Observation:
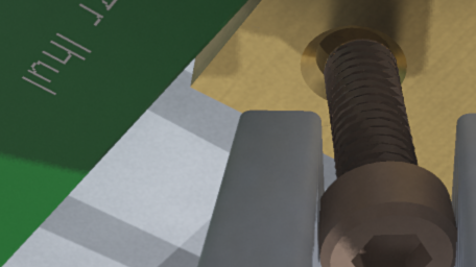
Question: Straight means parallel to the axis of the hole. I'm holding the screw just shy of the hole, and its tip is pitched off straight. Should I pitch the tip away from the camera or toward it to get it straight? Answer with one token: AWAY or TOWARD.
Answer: TOWARD

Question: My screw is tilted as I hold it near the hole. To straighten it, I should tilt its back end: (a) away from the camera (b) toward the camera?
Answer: a

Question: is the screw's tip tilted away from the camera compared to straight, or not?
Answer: yes

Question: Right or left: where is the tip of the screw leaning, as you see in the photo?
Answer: left

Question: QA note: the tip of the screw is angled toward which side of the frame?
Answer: Left

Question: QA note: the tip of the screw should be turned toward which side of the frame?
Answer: Right

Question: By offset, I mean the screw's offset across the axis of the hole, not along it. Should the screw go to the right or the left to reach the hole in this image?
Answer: The left

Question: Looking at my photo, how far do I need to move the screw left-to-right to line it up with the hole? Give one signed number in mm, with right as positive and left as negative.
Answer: -1 mm

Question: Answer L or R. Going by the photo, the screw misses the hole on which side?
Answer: R

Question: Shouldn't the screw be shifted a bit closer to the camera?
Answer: No

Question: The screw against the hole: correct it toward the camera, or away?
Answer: away

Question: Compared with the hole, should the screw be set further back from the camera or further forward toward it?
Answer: Further back
